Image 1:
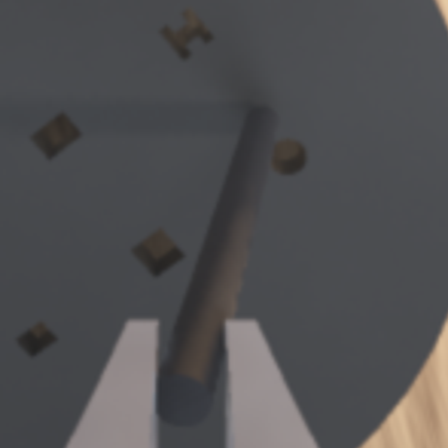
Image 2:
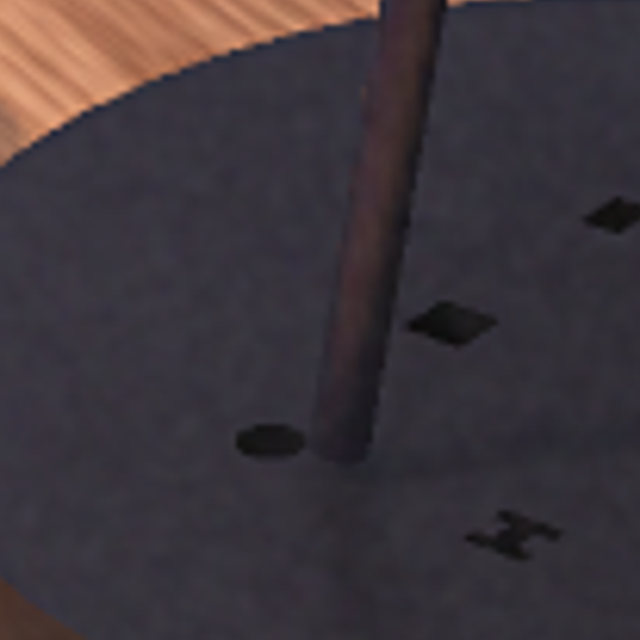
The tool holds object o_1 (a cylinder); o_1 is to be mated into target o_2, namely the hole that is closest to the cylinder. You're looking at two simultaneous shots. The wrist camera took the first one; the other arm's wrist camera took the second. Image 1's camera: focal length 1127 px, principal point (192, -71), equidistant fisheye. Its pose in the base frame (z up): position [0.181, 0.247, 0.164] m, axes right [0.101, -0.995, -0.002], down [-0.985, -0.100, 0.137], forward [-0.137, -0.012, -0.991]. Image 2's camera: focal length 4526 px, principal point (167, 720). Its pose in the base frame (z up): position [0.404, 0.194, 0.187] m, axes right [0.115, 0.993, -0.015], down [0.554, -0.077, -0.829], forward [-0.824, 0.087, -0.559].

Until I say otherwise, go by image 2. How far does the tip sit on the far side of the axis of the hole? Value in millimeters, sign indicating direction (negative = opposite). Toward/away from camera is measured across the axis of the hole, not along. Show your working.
Image 2: tip at (338, 448), hole at (270, 441)
Image 1: tip at (262, 122), hole at (287, 157)
Let g be the gap along the axis, d the offset away from image 2's camera, and s the offset to the right in image 2
s ≈ 4.7 mm
In image 2 it looks -0.5 mm out along the axis: 0.86 g + 0.51 d = -0.5
In image 1 it looks -5.0 mm out along the axis: 0.34 g + 0.83 d - 0.44 s = -5.0
Solving: g = 2.0 mm, d = -4.4 mm
=> -4.4
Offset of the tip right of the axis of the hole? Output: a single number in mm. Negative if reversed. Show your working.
Tip at (338, 448), hole at (270, 441)
Gap along the axis ≈ 2.0 mm
Pushed straight in, it lands at (338, 473)
Its miss has a component of 67.3 px right
Scale that way ≈ 14.45 px/mm
Offset = 67.3 / 14.45 = 4.7 mm
=> 4.7
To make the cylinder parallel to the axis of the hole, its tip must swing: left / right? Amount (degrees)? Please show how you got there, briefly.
Tip at (338, 448)
30 mm back along its center line: (404, 52)
If it were straight, that would be at (340, 53)
The difference has a component of 64.2 px right
At about 15.41 px/mm, that's 64.2 / 15.41 = 4.2 mm
Its rear end leans asin(4.2 / 30) = 8° that way, so its tip points left
=> 8° right
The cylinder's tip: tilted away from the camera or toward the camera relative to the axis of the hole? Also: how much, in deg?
1° toward
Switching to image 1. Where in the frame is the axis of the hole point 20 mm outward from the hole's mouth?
(301, 216)
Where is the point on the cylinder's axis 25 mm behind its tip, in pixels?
(242, 192)
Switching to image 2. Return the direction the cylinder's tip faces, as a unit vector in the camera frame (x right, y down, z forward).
[-0.12, 0.83, 0.54]
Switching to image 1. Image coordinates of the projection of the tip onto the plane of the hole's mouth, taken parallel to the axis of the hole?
(261, 117)
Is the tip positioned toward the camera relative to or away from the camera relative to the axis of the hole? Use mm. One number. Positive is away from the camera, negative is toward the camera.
-6.0
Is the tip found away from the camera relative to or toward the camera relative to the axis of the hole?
toward
